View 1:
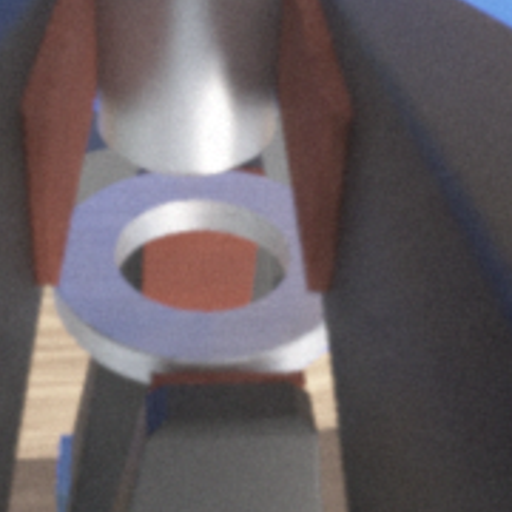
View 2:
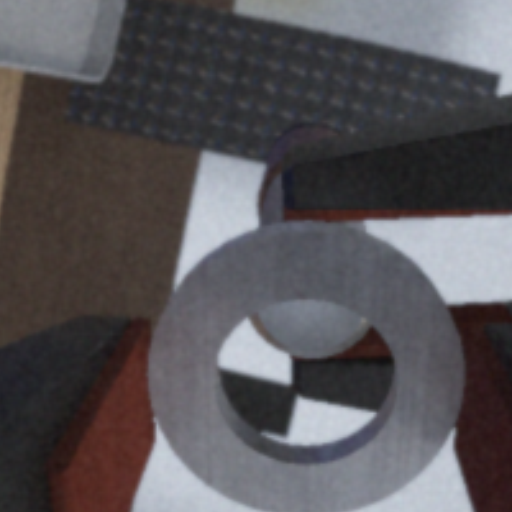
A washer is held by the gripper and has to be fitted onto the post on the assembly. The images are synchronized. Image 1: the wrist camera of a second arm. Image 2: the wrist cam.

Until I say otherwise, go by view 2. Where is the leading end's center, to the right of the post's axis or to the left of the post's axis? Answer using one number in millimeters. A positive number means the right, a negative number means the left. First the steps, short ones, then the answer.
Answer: Leading end at (306, 368), post at (311, 300)
Gap along the axis ≈ 17.6 mm
Pushed straight on, it lands at (307, 316)
Its miss has a component of 3.5 px to the left
Scale that way ≈ 7.12 px/mm
Offset = 3.5 / 7.12 = 0.5 mm
=> -0.5
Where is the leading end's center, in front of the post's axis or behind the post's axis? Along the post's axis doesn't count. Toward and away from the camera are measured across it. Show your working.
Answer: View 2: leading end at (306, 368), post at (311, 300)
View 1: leading end at (203, 252), post at (185, 136)
Let g be the gap along the axis, d the offset away from view 2's camera, and s the offset to the right in view 2
s ≈ -0.5 mm
In view 2 it looks 8.3 mm out along the axis: 0.34 g + 0.94 d + 0.01 s = 8.3
In view 1 it looks 14.4 mm out along the axis: 0.84 g - 0.03 d + 0.55 s = 14.4
Solving: g = 17.6 mm, d = 2.5 mm
=> behind
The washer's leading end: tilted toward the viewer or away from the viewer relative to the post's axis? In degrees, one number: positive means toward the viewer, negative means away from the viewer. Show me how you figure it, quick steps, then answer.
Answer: Leading end at (306, 368)
10 mm back along its center line: (305, 406)
If it were straight, that would be at (305, 406)
The difference has a component of 0.0 px away from the viewer
At about 8.01 px/mm, that's 0.0 / 8.01 = 0.0 mm
Its rear end leans asin(0.0 / 10) = 0° that way
=> 0
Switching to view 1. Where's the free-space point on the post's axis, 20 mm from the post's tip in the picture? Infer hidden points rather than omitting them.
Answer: (182, 270)
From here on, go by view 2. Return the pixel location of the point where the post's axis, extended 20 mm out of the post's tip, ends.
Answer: (310, 358)
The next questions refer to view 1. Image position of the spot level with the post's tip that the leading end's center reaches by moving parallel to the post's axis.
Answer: (207, 134)
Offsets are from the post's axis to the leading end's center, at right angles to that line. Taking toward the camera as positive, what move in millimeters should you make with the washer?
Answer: 0.6 mm
